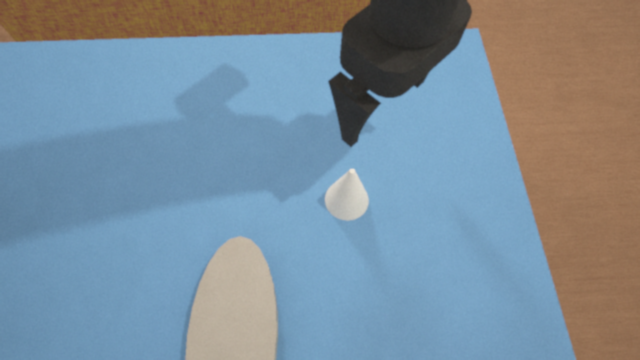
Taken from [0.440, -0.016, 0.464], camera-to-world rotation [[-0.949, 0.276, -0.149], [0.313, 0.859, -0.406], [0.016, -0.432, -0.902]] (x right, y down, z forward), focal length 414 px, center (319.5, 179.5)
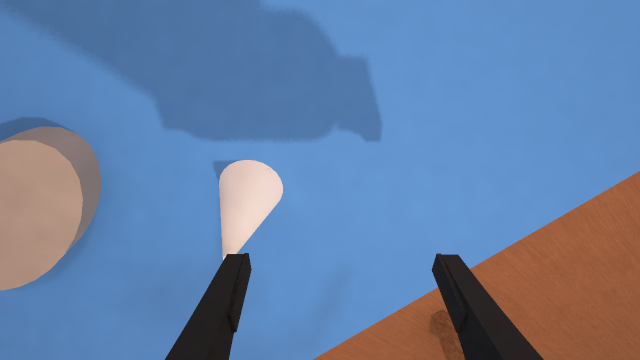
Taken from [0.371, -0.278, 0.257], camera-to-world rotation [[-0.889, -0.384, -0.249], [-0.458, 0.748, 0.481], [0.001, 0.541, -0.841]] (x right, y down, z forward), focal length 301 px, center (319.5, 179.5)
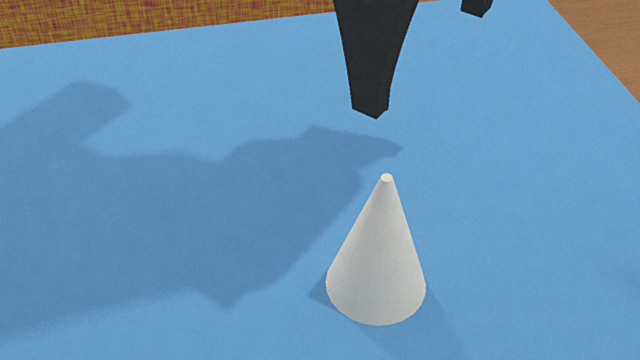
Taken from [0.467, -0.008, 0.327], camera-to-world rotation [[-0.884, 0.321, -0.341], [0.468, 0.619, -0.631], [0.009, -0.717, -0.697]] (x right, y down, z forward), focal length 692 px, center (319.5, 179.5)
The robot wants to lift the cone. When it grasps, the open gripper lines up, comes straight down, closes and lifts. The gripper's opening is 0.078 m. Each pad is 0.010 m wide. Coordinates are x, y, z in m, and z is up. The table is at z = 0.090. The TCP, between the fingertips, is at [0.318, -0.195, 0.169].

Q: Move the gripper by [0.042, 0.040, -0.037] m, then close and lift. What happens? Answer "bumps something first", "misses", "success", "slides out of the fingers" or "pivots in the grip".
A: success
